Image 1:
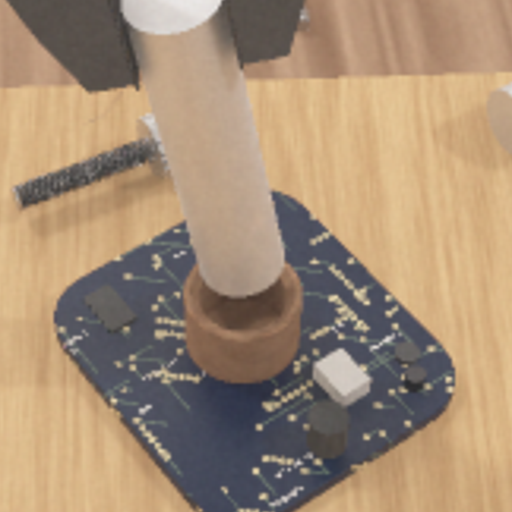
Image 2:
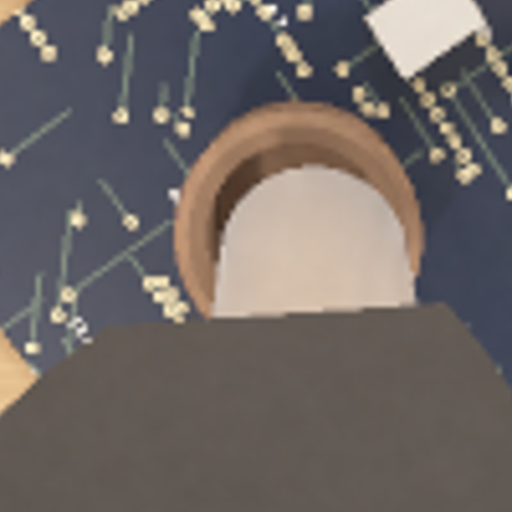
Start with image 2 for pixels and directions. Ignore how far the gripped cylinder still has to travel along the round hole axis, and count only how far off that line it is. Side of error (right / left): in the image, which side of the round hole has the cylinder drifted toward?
Right
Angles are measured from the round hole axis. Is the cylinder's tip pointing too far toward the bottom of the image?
No
